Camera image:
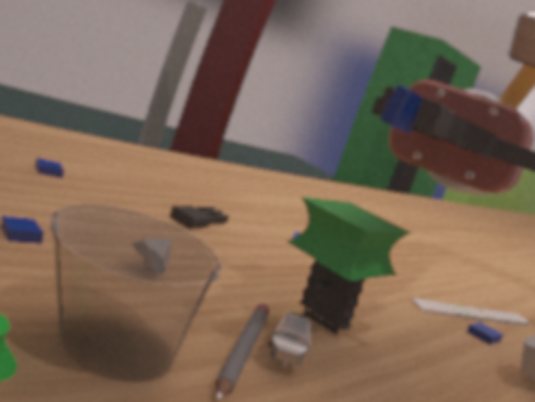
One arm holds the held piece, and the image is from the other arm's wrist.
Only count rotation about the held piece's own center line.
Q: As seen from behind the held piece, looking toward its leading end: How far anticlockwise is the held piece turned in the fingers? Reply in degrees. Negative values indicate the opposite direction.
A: 8
